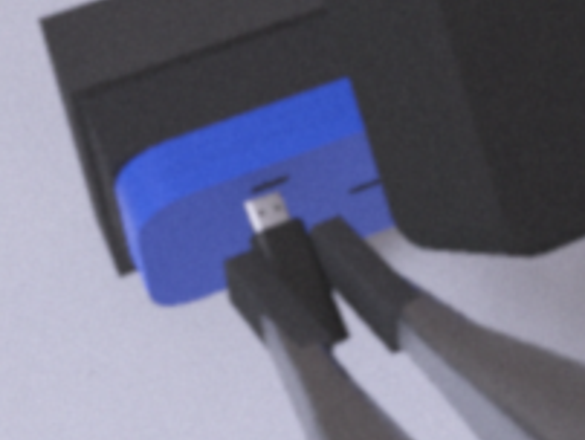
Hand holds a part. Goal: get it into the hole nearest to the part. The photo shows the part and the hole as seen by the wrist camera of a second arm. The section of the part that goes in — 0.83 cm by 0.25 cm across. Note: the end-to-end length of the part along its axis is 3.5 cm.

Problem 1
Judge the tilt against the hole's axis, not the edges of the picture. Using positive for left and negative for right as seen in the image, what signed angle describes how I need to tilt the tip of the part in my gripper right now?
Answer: 2°
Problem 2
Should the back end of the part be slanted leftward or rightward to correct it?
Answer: It should be slanted rightward.
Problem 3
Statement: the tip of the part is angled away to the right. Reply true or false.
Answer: true
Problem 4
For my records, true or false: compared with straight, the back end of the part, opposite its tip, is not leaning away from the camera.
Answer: False
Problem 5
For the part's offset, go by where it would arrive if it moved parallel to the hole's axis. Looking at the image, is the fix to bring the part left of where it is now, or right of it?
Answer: The fix is to bring it right.
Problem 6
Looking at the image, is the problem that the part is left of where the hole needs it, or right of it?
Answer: It's left of it.
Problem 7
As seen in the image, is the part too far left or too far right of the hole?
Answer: Too far left
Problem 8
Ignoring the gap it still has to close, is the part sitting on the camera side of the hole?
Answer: Yes
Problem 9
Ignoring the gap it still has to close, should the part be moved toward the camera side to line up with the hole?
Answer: No
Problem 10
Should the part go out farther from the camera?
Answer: Yes
